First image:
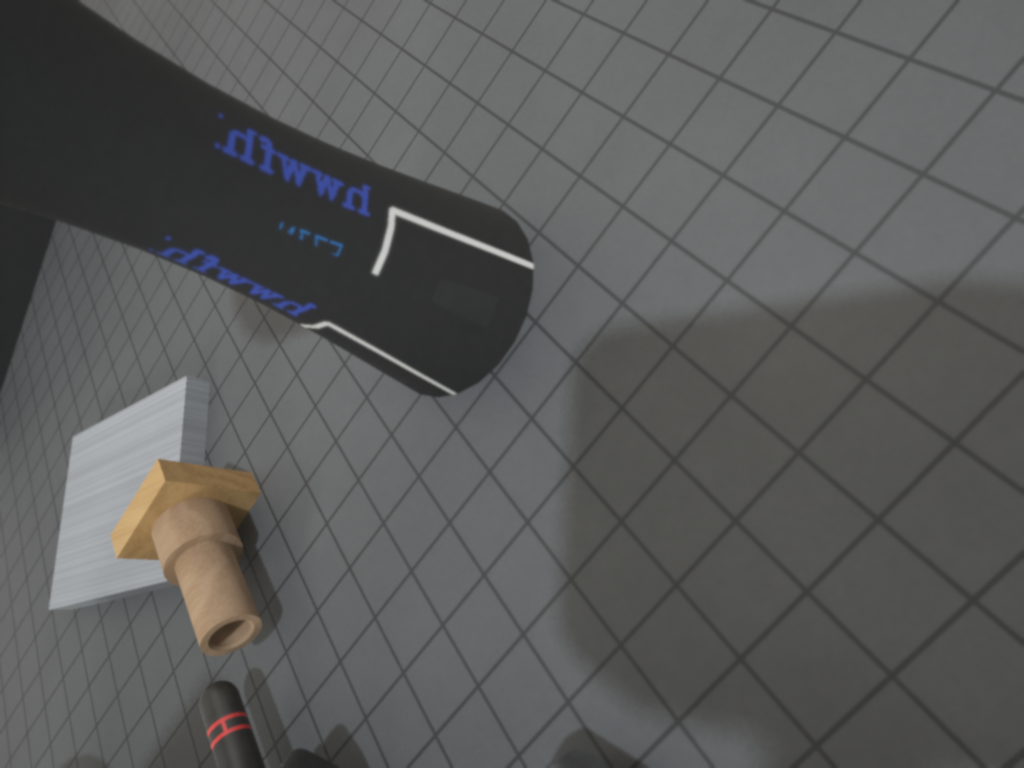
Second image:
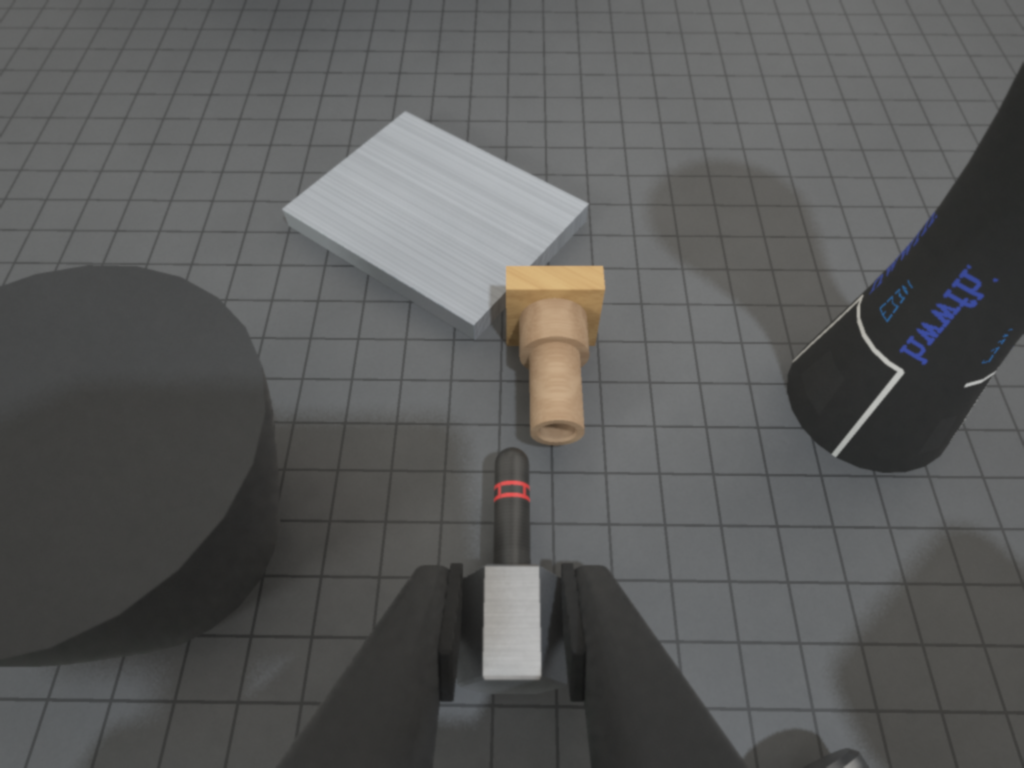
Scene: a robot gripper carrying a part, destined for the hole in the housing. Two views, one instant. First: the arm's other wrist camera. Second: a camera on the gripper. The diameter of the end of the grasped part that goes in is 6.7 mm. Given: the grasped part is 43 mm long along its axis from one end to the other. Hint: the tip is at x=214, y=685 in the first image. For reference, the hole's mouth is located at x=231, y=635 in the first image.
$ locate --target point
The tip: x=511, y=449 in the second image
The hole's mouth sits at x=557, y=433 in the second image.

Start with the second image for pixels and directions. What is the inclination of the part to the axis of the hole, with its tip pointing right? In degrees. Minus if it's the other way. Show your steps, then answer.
Tip at x=511, y=449
30 mm back along its center line: x=511, y=604
If it were straight, that would be at x=511, y=604
The difference has a component of 0.0 px right
At about 5.74 px/mm, that's 0.0 / 5.74 = 0.0 mm
Its rear end leans asin(0.0 / 30) = 0° that way
Final answer: 0

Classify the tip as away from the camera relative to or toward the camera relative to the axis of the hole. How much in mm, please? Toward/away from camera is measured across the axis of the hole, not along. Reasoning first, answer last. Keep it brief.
The second image: tip at x=511, y=449, hole at x=557, y=433
The first image: tip at x=214, y=685, hole at x=231, y=635
Let g be the gap along the axis, d the offset away from the second image's camera, and s the offset to the right in the second image
s ≈ -9.0 mm
In the second image it looks 2.9 mm out along the axis: 0.88 g + 0.47 d + 0.02 s = 2.9
In the first image it looks -5.3 mm across the axis (right is positive): 0.8 d + 0.59 s = -5.3
Solving: g = 3.5 mm, d = 0.0 mm
Final answer: 0.0 mm

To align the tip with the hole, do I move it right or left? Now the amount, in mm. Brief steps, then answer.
Tip at x=511, y=449, hole at x=557, y=433
Gap along the axis ≈ 3.4 mm
Pushed straight in, it lands at x=511, y=434
Its miss has a component of 45.5 px left
Scale that way ≈ 5.04 px/mm
Offset = 45.5 / 5.04 = 9.0 mm
Final answer: 9.0 mm right
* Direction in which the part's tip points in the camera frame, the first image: [-0.53, -0.59, 0.61]
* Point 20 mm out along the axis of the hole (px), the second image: x=561, y=529
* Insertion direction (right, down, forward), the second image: [0.00, -0.85, 0.53]
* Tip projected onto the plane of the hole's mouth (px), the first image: x=209, y=669
